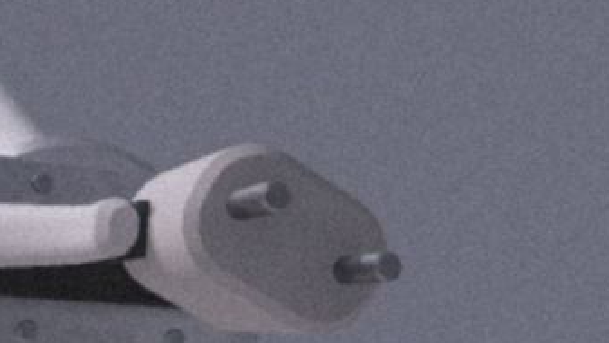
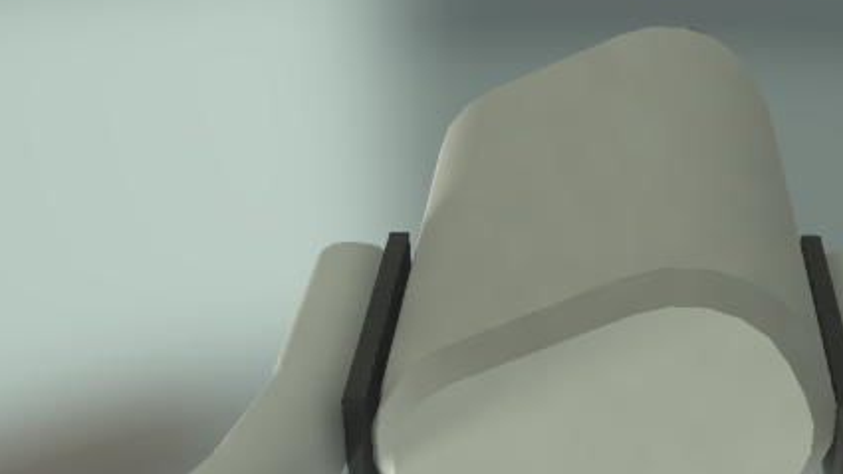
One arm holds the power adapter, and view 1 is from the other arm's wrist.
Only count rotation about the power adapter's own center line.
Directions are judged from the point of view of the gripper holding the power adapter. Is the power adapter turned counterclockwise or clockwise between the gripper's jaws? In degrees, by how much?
counterclockwise, 25.2°
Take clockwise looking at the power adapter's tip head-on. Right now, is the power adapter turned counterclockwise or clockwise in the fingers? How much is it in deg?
clockwise, 25.2°
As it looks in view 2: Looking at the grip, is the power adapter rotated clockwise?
no
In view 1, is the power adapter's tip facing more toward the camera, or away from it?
toward
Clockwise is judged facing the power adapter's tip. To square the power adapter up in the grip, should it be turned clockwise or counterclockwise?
counterclockwise
